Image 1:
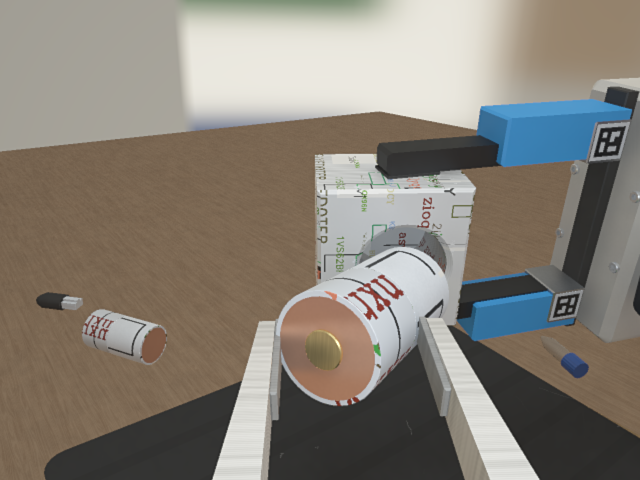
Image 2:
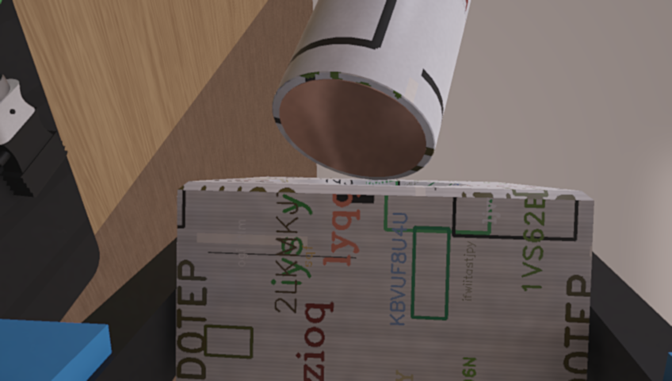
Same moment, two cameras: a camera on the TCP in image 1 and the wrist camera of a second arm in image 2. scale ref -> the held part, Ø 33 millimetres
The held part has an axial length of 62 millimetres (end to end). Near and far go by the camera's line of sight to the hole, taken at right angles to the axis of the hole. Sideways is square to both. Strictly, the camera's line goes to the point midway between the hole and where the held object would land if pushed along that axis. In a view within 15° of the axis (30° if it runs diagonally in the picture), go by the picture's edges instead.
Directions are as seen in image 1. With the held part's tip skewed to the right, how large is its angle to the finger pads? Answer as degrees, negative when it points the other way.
32
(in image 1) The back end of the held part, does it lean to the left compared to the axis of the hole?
yes
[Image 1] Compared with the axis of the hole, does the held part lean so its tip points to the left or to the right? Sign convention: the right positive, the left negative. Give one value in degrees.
25
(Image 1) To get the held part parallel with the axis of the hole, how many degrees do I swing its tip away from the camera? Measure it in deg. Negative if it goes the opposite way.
-25
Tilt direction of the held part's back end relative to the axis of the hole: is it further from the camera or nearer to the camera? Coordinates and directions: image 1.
nearer
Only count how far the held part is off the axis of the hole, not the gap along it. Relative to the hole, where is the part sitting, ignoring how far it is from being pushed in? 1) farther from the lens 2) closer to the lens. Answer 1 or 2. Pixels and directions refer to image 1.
1
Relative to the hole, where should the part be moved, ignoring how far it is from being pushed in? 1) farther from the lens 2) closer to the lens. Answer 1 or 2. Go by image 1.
2
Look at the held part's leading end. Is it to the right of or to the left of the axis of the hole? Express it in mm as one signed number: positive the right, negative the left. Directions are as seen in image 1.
-1.6
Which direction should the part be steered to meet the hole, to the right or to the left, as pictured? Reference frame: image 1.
It should be steered to the right.
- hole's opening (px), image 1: (403, 269)
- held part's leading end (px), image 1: (405, 289)
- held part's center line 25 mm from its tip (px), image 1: (378, 309)
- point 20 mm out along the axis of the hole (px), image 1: (413, 298)
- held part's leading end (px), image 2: (350, 134)
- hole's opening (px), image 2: (366, 182)
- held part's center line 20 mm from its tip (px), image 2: (376, 61)
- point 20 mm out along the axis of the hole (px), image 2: (369, 78)
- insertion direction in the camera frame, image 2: [-0.02, 1.00, 0.04]
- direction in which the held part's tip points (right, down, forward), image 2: [-0.28, 0.83, -0.47]
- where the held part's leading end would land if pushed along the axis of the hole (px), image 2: (349, 181)
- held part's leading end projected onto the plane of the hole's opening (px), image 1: (401, 276)
